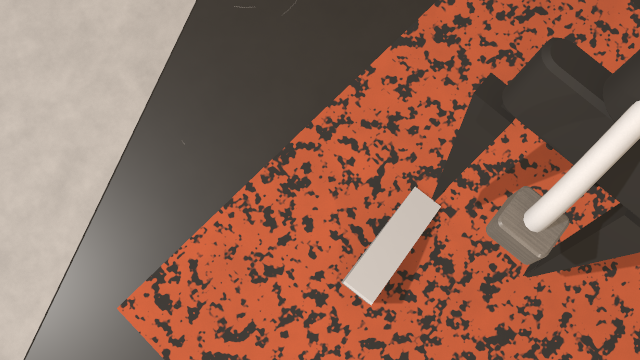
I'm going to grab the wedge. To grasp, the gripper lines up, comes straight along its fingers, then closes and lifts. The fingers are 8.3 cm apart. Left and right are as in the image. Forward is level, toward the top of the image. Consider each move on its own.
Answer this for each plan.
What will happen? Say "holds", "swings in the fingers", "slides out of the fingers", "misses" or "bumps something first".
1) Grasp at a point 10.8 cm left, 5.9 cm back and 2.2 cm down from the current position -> misses
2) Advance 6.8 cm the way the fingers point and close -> bumps something first
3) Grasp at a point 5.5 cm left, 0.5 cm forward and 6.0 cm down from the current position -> holds
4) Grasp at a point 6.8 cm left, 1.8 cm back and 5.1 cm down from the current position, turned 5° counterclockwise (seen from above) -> holds
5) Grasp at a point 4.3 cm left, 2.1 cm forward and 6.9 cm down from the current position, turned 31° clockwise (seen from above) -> bumps something first
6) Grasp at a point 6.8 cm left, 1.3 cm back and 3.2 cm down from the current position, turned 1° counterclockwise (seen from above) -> misses
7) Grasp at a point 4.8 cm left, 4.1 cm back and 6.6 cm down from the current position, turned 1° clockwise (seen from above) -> bumps something first
